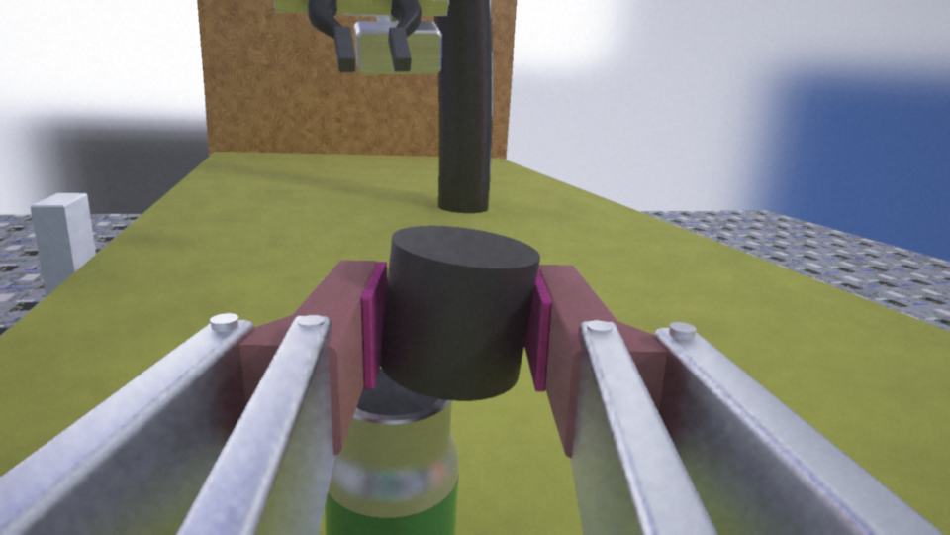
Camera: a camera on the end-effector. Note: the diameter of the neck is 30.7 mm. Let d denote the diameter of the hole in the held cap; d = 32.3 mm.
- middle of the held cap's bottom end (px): (449,365)
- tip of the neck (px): (393,389)
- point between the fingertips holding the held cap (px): (456,302)
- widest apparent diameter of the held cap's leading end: 140 px
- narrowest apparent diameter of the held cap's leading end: 64 px
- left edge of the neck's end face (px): (336,388)
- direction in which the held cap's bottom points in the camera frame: [-0.14, 0.95, 0.29]
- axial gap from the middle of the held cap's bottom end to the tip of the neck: 8.8 mm
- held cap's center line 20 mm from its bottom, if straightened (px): (453,290)
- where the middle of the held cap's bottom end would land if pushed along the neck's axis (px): (448,395)

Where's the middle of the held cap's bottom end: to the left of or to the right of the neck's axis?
right

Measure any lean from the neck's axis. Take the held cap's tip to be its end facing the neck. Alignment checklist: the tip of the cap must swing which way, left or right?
right

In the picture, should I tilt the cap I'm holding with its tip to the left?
No

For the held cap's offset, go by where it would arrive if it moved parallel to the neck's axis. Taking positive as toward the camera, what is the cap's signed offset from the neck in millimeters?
+3.0 mm

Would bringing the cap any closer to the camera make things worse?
Yes
